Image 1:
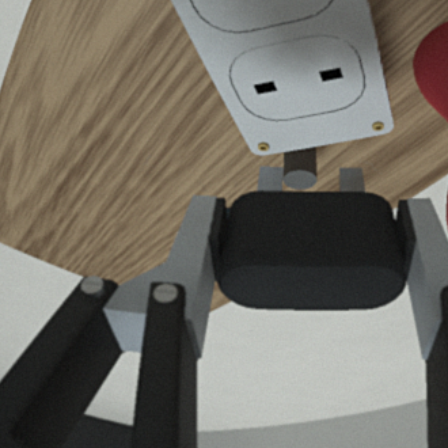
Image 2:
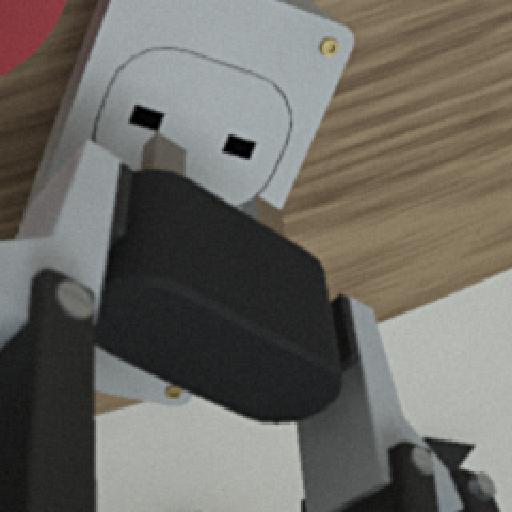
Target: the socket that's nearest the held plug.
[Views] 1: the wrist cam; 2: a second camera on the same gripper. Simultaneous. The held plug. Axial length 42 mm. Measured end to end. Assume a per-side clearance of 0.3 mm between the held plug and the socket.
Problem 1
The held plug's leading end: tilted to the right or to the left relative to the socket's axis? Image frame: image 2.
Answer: Right
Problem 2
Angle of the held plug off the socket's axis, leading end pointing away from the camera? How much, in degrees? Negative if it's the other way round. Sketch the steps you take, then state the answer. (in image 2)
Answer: Leading end at (214, 177)
30 mm back along its center line: (216, 301)
If it were straight, that would be at (250, 264)
The difference has a component of 26.1 px further from the camera
At about 5.63 px/mm, that's 26.1 / 5.63 = 4.6 mm
Its back end leans asin(4.6 / 30) = 9° that way, so its leading end points nearer to the camera
Answer: -9
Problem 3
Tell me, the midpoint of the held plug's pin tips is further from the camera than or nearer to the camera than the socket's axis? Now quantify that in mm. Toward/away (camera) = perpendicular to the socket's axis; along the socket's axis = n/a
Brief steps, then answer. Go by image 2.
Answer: Image 2: leading end at (214, 177), socket at (193, 133)
Image 1: leading end at (310, 171), socket at (297, 81)
Let g be the gap along the axis, d the offset away from image 2's camera, and s the offset to the right in image 2
s ≈ 0.5 mm
In image 2 it looks 8.8 mm out along the axis: 0.39 g + 0.92 d = 8.8
In image 1 it looks 25.3 mm out along the axis: 0.69 g - 0.39 d + 0.61 s = 25.3
Solving: g = 33.6 mm, d = -4.7 mm
Answer: Nearer, 4.7 mm
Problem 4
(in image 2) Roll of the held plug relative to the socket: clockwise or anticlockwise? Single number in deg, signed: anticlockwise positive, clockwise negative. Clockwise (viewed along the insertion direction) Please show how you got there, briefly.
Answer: Across its leading end, its midline runs from (150, 136) to (274, 215)
Matched to the socket, that would run from (139, 152) to (286, 201)
So it's rolled about 16° clockwise
Answer: -16
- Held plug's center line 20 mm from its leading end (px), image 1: (311, 221)
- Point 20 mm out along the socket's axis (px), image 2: (208, 170)
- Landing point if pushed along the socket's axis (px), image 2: (188, 113)
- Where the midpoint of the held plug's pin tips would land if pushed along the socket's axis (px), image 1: (309, 88)
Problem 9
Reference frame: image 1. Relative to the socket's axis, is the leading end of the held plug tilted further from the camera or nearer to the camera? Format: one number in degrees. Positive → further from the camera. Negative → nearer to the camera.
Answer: 16
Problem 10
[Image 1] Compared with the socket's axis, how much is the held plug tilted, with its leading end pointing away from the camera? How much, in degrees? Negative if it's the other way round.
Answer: 16
